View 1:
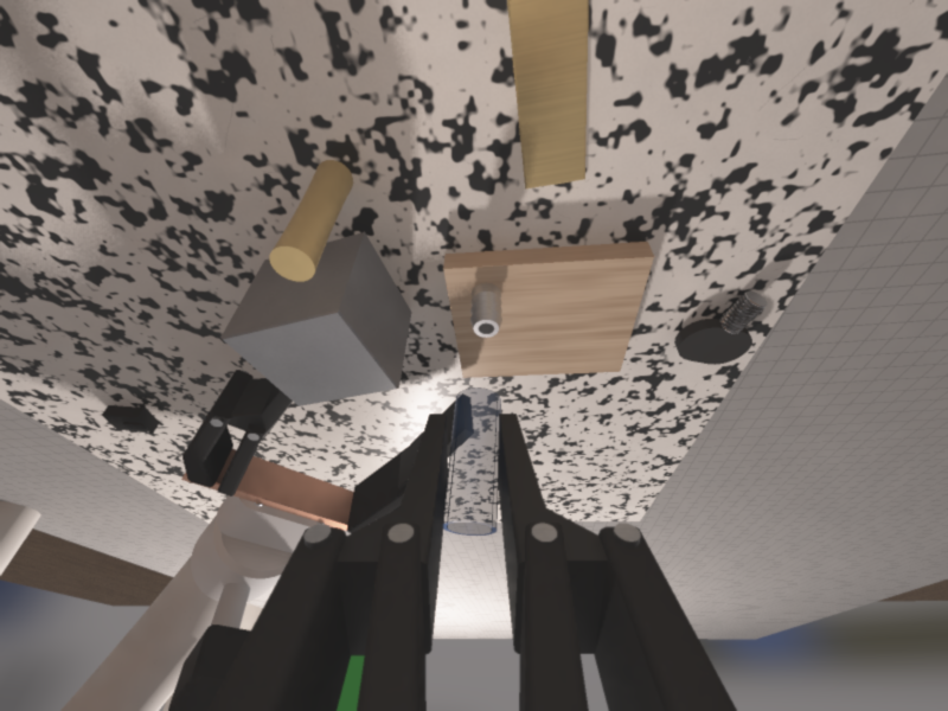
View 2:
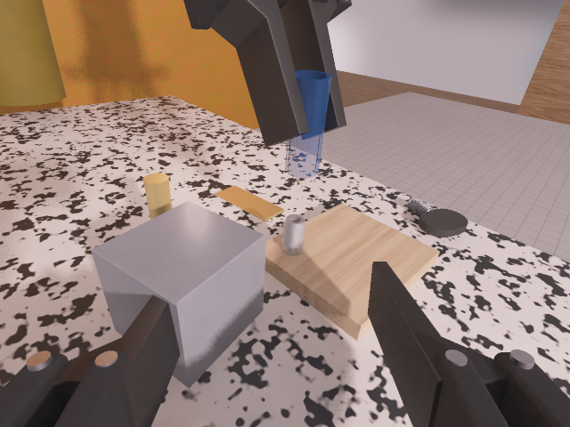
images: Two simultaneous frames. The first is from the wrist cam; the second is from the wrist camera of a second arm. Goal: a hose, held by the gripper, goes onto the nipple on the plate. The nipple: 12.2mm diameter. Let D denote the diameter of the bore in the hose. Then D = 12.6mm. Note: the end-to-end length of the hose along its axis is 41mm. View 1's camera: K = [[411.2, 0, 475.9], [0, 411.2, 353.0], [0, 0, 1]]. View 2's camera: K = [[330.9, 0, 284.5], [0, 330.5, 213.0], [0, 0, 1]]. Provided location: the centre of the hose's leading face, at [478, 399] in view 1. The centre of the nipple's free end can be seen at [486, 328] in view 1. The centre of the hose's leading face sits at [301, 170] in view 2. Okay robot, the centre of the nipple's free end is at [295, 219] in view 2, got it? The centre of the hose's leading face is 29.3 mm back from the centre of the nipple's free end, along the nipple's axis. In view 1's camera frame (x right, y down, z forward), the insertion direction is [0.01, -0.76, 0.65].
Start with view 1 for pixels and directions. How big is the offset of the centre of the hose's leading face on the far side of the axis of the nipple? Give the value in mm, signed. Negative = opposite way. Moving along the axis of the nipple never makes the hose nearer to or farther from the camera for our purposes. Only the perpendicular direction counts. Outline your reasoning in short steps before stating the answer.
View 1: leading end at [478, 399], nipple at [486, 328]
View 2: leading end at [301, 170], nipple at [295, 219]
Let g be the gap along the axis, d the offset away from view 1's camera, and s the offset to the right in view 1
s ≈ -2.6 mm
In view 1 it looks 23.6 mm out along the axis: 0.72 g + 0.69 d + 0.01 s = 23.6
In view 2 it looks 22.4 mm out along the axis: 0.85 g - 0.38 d + 0.38 s = 22.4
Solving: g = 29.2 mm, d = 3.8 mm
Answer: 3.8

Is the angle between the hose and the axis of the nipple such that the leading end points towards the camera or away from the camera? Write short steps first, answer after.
Leading end at [478, 399]
30 mm back along its center line: [472, 488]
If it were straight, that would be at [477, 486]
The difference has a component of 2.3 px away from the camera
At about 1.39 px/mm, that's 2.3 / 1.39 = 1.7 mm
Its rear end leans asin(1.7 / 30) = 3° that way, so its leading end points towards the camera
Answer: Towards

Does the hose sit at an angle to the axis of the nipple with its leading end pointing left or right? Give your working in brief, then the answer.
Leading end at [478, 399]
30 mm back along its center line: [472, 488]
If it were straight, that would be at [477, 486]
The difference has a component of 5.4 px left
At about 3.45 px/mm, that's 5.4 / 3.45 = 1.6 mm
Its rear end leans asin(1.6 / 30) = 3° that way, so its leading end points right
Answer: Right

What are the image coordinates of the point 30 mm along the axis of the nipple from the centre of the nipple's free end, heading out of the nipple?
[486, 394]

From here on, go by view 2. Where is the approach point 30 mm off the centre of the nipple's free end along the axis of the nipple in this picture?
[300, 164]

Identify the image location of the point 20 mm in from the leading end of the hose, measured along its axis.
[306, 128]

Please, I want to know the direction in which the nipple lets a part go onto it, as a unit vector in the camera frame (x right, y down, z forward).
[-0.07, 0.85, 0.52]

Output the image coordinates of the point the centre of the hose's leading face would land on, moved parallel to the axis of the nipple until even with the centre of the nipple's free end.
[296, 223]

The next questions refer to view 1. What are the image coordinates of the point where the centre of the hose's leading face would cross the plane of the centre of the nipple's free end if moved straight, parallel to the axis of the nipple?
[479, 335]

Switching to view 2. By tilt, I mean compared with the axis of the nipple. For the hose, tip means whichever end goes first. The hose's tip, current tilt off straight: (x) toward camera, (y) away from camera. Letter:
y

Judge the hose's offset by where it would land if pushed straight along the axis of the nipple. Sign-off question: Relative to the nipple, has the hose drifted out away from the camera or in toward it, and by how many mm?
In toward the camera, 4.4 mm

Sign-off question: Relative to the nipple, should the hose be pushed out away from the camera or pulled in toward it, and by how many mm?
Out away from the camera, 4.4 mm
